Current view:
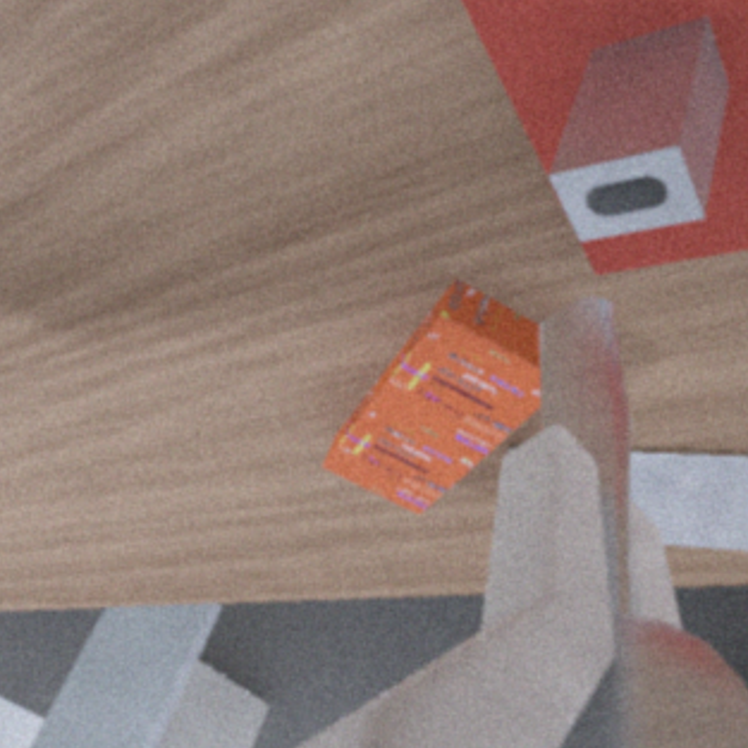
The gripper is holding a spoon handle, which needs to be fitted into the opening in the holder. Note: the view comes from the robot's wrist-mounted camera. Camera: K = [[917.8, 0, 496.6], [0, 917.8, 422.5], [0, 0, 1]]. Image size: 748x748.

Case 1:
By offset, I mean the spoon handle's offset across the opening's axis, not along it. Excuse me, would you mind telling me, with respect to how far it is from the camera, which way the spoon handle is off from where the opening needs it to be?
Too far from the camera
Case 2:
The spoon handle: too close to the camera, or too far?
Too far
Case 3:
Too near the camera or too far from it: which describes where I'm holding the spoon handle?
Too far from it.
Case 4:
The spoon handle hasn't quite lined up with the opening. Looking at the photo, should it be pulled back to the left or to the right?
It should be pulled back to the right.
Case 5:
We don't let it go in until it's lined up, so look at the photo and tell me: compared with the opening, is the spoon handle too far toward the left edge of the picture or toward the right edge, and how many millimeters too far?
Toward the left edge, 3 mm
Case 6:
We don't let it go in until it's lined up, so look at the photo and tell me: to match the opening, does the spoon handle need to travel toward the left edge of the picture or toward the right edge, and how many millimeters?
Toward the right edge, 3 mm
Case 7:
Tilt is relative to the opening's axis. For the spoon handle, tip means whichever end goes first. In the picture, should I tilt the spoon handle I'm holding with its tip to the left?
No
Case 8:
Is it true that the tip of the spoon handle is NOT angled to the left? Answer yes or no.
no
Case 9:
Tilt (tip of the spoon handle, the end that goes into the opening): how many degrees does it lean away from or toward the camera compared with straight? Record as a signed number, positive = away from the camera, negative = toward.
22°
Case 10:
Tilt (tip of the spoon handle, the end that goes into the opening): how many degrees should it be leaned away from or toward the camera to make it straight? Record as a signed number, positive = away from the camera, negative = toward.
-22°
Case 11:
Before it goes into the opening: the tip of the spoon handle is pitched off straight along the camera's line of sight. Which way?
Away from the lens
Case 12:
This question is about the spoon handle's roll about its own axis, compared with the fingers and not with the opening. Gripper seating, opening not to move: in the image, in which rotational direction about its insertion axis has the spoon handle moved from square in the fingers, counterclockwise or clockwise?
Clockwise
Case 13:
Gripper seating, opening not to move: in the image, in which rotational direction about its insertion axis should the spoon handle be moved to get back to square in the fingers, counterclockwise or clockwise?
Counterclockwise
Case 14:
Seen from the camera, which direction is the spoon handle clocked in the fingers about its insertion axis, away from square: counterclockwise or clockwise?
clockwise
